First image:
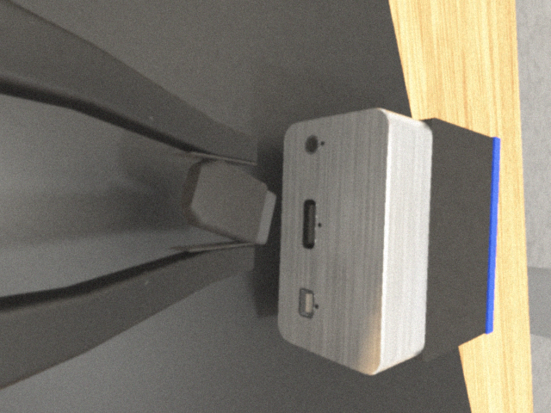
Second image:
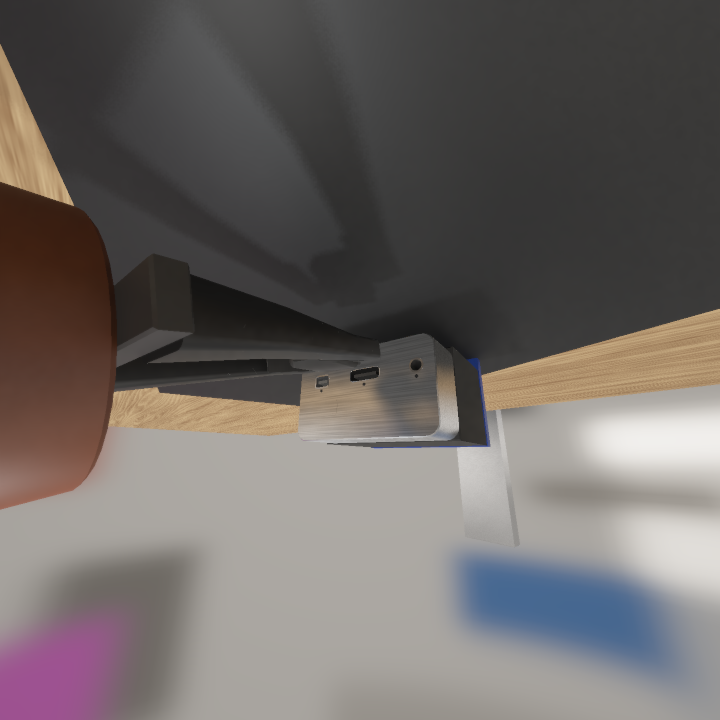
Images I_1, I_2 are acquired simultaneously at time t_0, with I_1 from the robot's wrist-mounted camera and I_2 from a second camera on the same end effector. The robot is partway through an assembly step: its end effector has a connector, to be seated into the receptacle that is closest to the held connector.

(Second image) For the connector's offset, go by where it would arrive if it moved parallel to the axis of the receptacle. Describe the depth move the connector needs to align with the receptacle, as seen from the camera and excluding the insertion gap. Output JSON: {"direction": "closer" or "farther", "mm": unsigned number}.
{"direction": "farther", "mm": 2.1}
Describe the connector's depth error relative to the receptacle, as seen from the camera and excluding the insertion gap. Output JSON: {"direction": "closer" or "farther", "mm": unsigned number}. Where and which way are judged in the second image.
{"direction": "closer", "mm": 2.1}
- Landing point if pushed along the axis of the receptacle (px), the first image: (309, 218)
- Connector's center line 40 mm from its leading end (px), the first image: (193, 186)
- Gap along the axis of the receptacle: 25.4 mm
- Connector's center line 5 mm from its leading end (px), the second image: (339, 361)
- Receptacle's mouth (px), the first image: (309, 224)
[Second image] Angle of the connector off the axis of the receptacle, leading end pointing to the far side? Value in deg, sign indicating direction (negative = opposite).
20
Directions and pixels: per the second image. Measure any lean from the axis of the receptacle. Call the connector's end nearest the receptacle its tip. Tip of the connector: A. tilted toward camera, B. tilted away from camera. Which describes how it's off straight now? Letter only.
B
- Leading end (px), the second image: (342, 362)
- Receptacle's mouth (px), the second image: (364, 374)
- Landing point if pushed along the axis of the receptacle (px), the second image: (367, 373)
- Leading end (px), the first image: (265, 218)
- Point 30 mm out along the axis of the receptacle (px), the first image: (256, 225)
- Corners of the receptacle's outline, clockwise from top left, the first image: (304, 199), (316, 199), (314, 249), (302, 247)
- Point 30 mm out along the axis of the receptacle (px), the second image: (333, 361)
